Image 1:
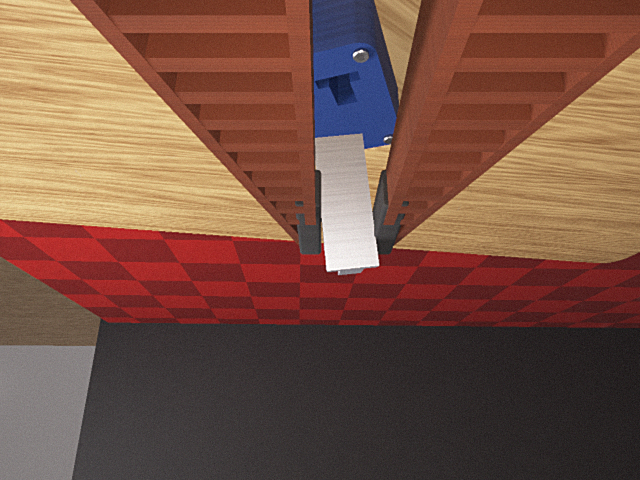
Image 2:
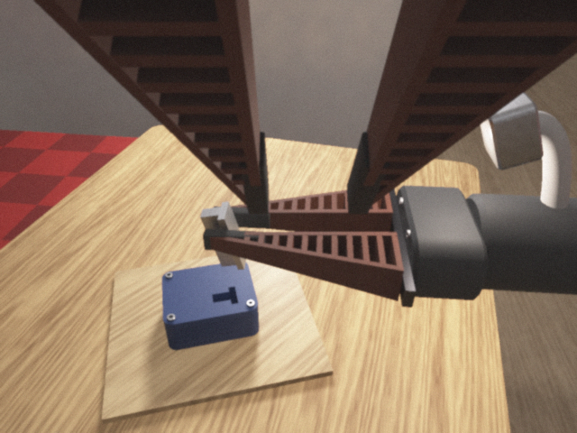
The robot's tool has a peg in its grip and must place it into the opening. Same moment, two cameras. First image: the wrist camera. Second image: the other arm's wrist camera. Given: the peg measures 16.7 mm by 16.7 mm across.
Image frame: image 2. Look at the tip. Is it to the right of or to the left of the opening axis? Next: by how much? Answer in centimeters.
Right, 0.89 cm
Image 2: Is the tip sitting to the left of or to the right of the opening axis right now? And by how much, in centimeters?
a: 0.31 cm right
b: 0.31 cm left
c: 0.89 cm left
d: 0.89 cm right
d
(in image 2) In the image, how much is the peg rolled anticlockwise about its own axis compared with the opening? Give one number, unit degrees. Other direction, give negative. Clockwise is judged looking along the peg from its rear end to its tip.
-18
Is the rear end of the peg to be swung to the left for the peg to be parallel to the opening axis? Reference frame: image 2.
No
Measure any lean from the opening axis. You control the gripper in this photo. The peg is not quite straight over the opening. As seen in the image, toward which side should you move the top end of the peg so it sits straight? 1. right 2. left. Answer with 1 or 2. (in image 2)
1
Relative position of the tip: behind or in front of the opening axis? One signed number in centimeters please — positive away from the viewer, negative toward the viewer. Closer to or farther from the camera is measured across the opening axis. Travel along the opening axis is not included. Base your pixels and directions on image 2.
0.06
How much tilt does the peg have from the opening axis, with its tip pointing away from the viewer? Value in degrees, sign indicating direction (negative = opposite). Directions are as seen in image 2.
3
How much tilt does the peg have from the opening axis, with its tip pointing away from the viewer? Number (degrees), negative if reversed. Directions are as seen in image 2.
3
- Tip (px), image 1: (336, 145)
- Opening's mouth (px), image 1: (342, 90)
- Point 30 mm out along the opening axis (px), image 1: (343, 155)
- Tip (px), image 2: (234, 261)
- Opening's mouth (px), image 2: (224, 296)
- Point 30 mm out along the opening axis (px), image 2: (221, 264)
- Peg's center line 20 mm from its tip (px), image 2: (225, 240)
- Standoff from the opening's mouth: 3.13 cm
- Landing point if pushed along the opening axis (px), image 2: (237, 294)
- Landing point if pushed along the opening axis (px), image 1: (335, 75)
